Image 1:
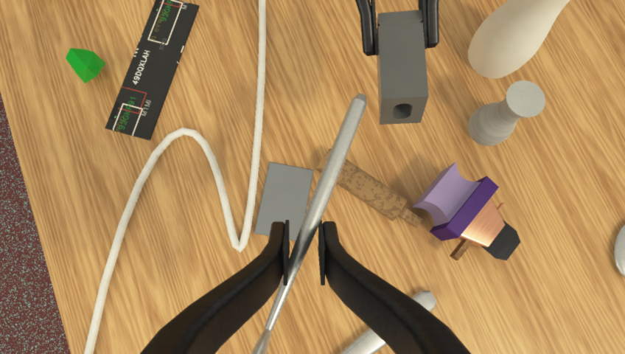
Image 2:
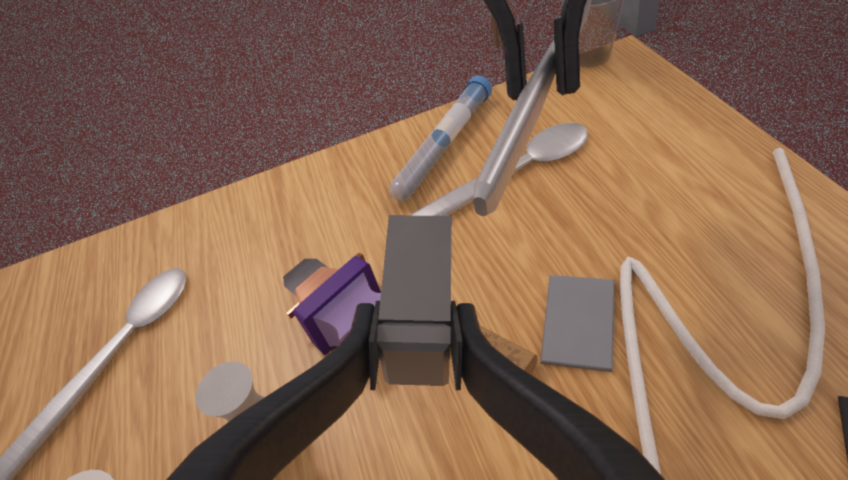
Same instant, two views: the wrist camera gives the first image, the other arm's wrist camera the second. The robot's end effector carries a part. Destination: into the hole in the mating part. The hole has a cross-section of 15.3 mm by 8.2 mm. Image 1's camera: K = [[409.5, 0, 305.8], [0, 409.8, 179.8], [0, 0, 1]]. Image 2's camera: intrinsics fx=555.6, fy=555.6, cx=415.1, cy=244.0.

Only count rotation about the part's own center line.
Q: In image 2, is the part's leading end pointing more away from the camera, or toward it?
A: toward
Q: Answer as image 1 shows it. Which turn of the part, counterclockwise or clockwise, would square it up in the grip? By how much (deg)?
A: clockwise, 1°
